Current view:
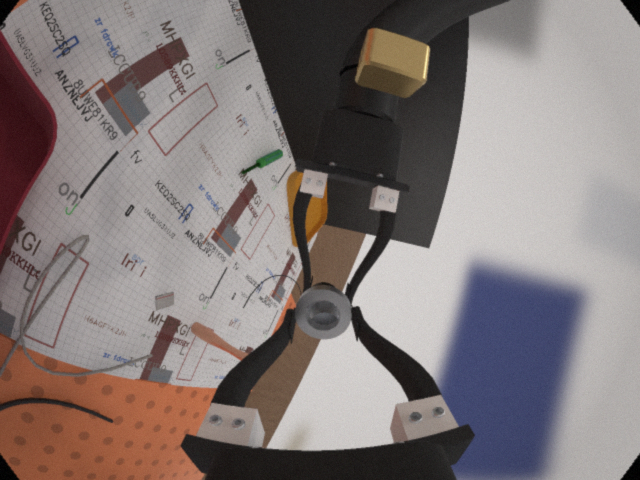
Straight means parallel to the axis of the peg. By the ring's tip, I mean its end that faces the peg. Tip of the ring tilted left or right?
Right

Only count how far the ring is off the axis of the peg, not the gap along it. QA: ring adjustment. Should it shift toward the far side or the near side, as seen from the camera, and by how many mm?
Far side, 13.7 mm

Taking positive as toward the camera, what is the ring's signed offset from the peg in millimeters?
+13.7 mm

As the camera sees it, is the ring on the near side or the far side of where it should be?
the near side
